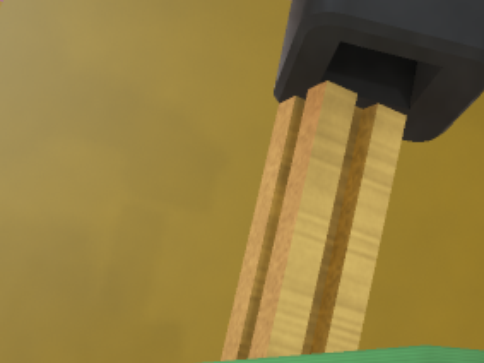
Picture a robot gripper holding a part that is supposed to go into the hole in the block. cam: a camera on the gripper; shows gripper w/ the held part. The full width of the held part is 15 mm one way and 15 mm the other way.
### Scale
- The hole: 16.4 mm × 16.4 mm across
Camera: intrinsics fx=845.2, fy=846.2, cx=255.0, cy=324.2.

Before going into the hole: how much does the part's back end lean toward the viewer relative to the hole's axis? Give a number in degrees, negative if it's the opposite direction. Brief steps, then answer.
If it were straight, the part would be seen about 65° from end-on
It's seen about 69° from end-on
Its back end leans 69 - 65 = 4° away from the viewer, so its tip points toward the viewer
Answer: -4
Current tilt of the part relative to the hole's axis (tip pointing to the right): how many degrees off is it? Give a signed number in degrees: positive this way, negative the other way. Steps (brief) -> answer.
Tip at (341, 109)
30 mm back along its center line: (301, 290)
If it were straight, that would be at (308, 289)
The difference has a component of 6.6 px to the left
At about 6.44 px/mm, that's 6.6 / 6.44 = 1.0 mm
Its back end leans asin(1.0 / 30) = 2° that way, so its tip points to the right
Answer: 2
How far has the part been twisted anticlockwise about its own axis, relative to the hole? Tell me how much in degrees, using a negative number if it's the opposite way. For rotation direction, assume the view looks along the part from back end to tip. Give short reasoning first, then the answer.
Across its tip, its midline runs from (301, 92) to (378, 125)
Matched to the hole, that would run from (296, 97) to (385, 121)
So it's rolled about 20° clockwise
Answer: -20
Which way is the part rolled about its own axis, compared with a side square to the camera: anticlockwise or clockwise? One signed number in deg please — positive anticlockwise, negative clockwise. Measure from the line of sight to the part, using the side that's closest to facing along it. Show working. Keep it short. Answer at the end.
Across its tip, its midline runs from (301, 92) to (378, 125)
Square to the camera, that would run from (295, 100) to (387, 119)
So it's rolled about 29° clockwise
Answer: -29
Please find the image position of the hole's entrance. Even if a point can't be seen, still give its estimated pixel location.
(377, 77)
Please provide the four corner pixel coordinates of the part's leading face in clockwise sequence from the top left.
(279, 103), (327, 80), (406, 115), (353, 134)
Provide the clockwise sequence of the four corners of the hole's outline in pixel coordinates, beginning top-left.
(340, 41), (443, 67), (409, 109), (317, 86)
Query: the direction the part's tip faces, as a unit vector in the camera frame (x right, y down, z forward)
[0.22, -0.97, 0.11]
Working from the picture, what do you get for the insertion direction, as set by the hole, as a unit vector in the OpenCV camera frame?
[0.19, -0.97, 0.17]
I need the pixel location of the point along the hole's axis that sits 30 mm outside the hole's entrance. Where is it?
(345, 254)
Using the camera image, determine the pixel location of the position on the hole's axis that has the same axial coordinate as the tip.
(370, 116)
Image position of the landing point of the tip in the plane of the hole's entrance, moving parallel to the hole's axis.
(348, 70)
